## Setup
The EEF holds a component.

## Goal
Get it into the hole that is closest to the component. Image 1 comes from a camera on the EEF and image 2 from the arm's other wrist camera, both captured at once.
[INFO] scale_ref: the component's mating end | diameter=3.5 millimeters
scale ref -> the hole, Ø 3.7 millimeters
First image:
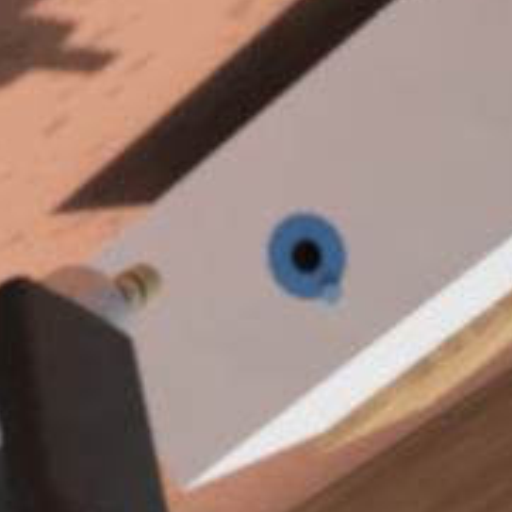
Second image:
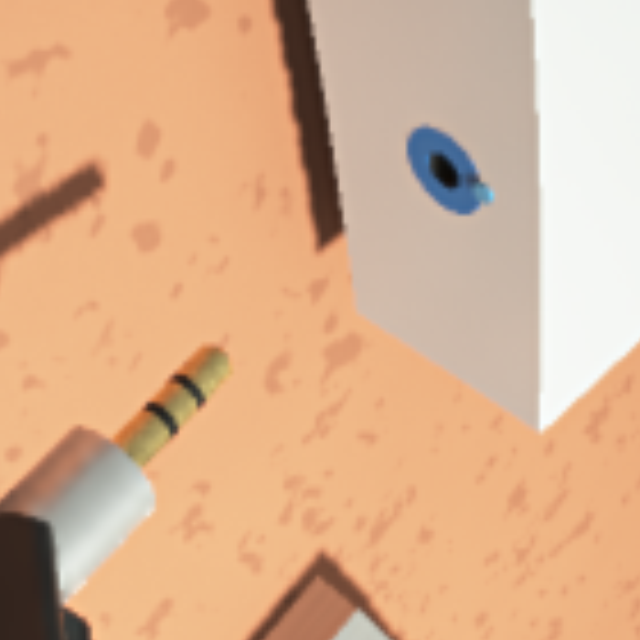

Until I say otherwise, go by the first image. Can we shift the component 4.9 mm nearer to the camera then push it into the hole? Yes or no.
No. Swing the component's back end 9° toward the top of the picture and 3° further from the camera, pivoting on its tip. Then make that move, and guide it straight in.
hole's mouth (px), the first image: (306, 256)
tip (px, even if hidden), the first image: (146, 281)
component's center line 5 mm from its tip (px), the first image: (124, 294)
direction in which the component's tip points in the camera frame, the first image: [0.42, -0.01, 0.91]
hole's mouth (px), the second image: (444, 170)
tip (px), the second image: (220, 356)
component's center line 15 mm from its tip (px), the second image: (103, 478)
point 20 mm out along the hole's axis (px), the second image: (285, 293)
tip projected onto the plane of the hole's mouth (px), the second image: (426, 196)
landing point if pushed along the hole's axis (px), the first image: (262, 260)
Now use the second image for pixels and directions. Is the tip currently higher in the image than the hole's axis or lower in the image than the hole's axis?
lower
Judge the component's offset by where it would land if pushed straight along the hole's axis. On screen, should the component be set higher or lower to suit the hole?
higher
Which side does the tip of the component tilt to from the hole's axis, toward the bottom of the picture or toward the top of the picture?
up
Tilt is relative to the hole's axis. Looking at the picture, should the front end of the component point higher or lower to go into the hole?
lower
